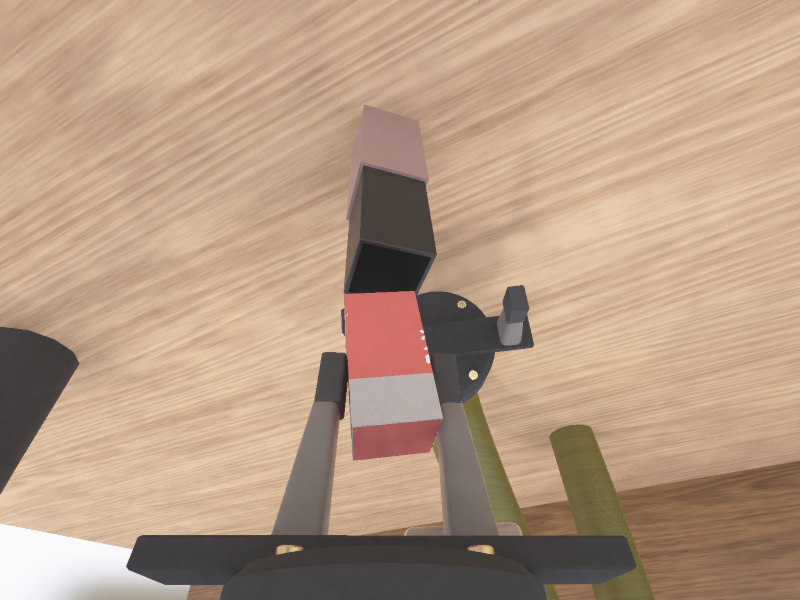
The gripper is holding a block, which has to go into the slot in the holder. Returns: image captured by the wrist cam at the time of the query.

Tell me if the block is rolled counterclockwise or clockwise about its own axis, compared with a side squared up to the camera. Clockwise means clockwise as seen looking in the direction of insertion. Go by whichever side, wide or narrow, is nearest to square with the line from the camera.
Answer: clockwise
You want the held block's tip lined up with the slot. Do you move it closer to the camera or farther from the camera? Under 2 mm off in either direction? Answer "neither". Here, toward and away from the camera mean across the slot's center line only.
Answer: closer
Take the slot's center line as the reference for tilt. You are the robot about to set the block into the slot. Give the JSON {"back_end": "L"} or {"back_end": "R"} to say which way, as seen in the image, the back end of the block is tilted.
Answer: {"back_end": "R"}
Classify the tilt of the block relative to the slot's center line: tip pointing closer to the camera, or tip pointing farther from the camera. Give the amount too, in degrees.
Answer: closer, 2°
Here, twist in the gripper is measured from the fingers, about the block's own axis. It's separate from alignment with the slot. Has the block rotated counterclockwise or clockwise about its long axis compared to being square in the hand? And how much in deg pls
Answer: clockwise, 3°
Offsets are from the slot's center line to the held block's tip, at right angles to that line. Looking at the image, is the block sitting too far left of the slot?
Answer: Yes
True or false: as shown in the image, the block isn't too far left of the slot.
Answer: False
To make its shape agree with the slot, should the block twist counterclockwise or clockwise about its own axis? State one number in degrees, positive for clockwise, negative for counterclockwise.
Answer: +13
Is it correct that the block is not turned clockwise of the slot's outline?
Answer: Yes
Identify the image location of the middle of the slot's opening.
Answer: x=388, y=275
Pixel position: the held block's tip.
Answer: x=378, y=314
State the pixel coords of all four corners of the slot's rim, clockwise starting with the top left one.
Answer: x=363, y=242, x=431, y=257, x=409, y=303, x=347, y=292
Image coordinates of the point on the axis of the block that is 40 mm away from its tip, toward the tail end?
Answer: x=392, y=423
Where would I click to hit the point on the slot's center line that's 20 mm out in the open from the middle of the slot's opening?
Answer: x=389, y=317
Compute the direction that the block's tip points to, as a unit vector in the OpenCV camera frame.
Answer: [-0.14, -0.74, 0.65]
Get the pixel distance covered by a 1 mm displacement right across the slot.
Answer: 2.8
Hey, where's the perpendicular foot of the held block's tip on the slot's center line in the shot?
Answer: x=388, y=301
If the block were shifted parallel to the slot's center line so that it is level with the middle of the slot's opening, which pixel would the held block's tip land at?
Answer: x=378, y=288
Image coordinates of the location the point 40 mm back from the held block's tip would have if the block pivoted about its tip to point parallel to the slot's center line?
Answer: x=378, y=422
